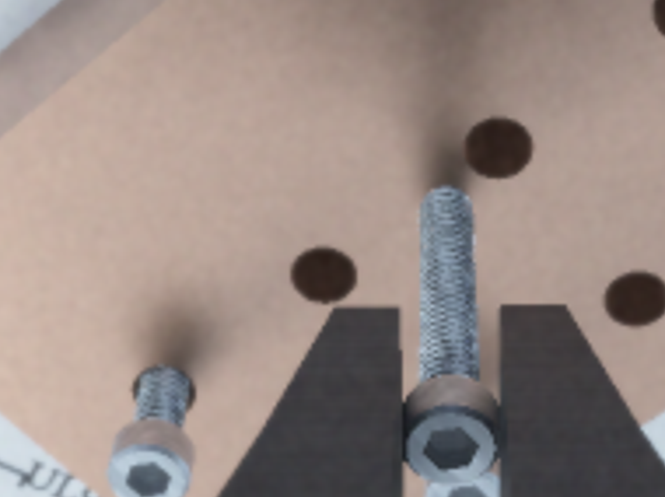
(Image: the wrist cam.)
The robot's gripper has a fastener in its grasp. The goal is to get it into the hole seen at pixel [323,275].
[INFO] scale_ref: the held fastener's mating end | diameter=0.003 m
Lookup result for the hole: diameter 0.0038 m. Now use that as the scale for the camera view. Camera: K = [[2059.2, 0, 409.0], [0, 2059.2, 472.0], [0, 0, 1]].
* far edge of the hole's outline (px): (323, 303)
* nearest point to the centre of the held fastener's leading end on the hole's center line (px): (323, 286)
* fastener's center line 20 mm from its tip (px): (450, 426)
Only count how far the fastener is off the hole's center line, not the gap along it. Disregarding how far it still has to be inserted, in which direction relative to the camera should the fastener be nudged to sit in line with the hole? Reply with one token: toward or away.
away
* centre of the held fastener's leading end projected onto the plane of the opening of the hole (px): (446, 198)
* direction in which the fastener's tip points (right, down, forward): [0.00, -0.61, 0.79]
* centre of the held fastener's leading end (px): (446, 208)
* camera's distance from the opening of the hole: 11.7 cm
